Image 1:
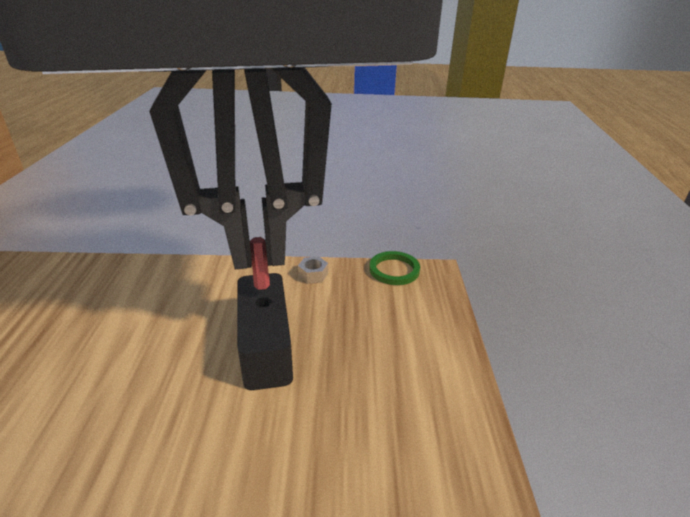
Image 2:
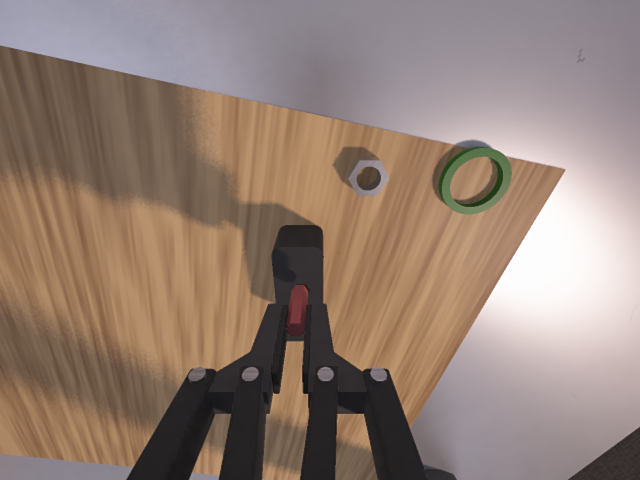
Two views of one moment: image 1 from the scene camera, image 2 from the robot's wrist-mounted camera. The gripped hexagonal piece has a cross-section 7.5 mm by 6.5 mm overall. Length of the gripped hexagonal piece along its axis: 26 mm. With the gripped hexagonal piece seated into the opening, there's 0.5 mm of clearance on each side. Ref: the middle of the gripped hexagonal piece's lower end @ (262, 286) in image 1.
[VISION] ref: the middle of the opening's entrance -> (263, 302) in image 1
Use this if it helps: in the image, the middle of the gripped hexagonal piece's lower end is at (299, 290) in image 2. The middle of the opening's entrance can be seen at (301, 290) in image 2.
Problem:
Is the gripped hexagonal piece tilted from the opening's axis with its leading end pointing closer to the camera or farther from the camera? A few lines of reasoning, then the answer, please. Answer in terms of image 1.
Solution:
If it were straight, the gripped hexagonal piece would be seen about 53° from end-on
It's seen about 57° from end-on
Its tail end leans 57 - 53 = 4° farther from the camera, so its leading end points closer to the camera
Answer: closer
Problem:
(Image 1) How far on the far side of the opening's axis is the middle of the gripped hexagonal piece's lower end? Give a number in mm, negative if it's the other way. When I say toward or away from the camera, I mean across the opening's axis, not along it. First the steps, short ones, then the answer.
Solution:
Image 1: leading end at (262, 286), opening at (263, 302)
Image 2: leading end at (299, 290), opening at (301, 290)
Let g be the gap along the axis, d the offset away from image 1's camera, and s the offset to the right in image 1
s ≈ 0.1 mm
In image 1 it looks 8.0 mm out along the axis: 0.78 g + 0.63 d = 8.0
In image 2 it looks 0.1 mm out along the axis: 0.61 g - 0.78 d - 0.1 s = 0.1
Solving: g = 6.4 mm, d = 4.8 mm
Answer: 4.8
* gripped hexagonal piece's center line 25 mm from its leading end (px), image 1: (257, 241)
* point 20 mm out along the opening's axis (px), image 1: (260, 269)
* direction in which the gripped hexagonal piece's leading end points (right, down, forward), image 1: [0.00, 0.86, 0.51]
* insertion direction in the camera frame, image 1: [-0.01, 0.82, 0.57]
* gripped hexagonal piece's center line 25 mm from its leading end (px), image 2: (295, 328)
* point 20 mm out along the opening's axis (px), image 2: (298, 320)
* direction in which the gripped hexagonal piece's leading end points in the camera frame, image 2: [0.00, -0.39, 0.92]
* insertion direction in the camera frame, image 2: [0.00, -0.46, 0.89]
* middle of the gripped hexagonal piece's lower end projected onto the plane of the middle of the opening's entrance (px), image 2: (300, 282)
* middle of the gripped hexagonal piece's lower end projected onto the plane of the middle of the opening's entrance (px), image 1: (263, 296)
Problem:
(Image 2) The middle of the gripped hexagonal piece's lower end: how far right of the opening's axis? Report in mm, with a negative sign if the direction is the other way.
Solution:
-0.5
